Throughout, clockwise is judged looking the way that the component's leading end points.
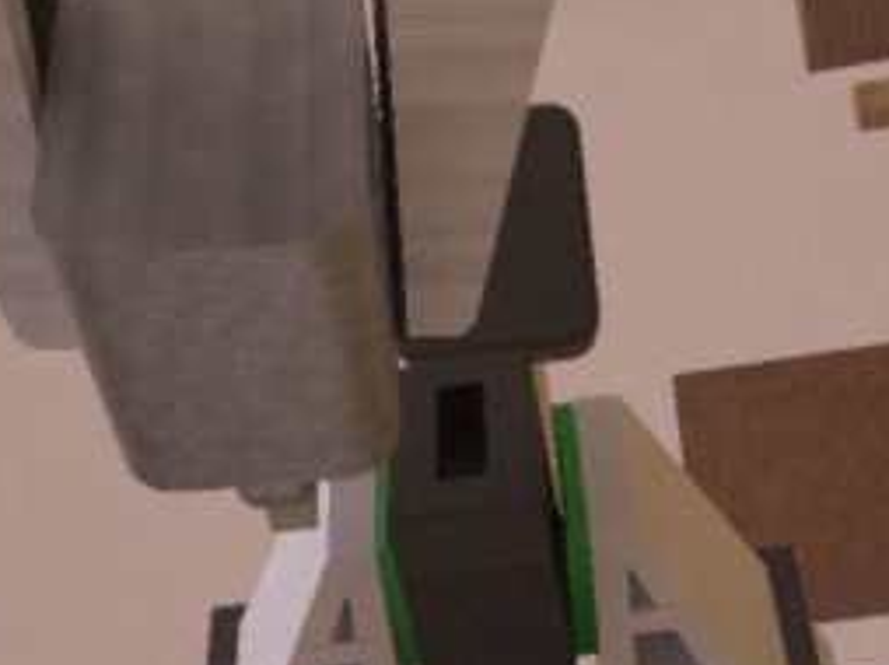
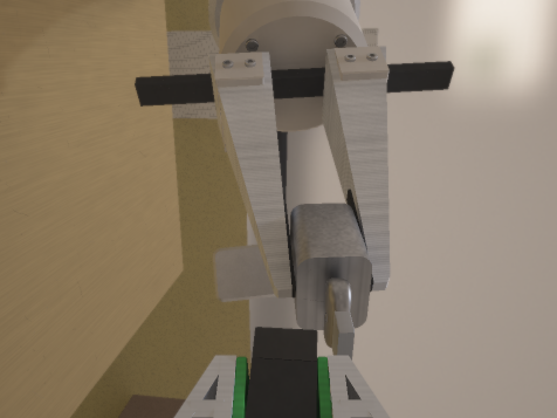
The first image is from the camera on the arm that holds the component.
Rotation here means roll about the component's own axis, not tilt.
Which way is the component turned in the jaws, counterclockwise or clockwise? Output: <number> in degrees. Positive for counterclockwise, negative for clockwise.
2
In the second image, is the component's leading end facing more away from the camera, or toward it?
toward
